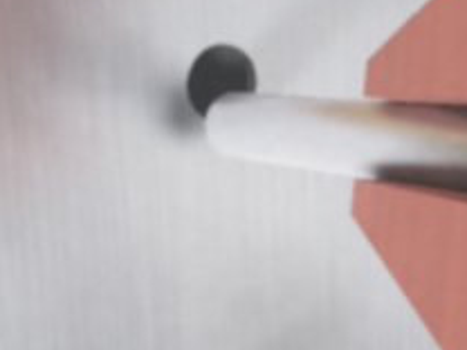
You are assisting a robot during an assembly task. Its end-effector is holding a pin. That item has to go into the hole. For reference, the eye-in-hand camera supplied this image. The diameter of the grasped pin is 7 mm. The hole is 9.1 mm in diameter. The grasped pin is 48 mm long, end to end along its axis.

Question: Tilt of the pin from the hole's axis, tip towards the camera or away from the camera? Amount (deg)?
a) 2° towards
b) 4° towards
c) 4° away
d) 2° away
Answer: c

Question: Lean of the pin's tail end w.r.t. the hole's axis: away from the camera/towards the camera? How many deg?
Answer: Towards, 4°

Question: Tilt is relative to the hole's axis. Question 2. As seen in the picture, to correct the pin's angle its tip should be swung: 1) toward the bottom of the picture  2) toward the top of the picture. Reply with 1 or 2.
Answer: 2
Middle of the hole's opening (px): (222, 83)
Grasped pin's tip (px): (235, 124)
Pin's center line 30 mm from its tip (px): (407, 142)
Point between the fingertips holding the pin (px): (387, 140)
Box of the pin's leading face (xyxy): [206, 92, 262, 156]
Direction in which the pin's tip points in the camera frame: [-0.64, -0.08, 0.76]
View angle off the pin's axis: 29°
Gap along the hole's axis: 5.2 mm
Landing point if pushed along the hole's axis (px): (210, 117)
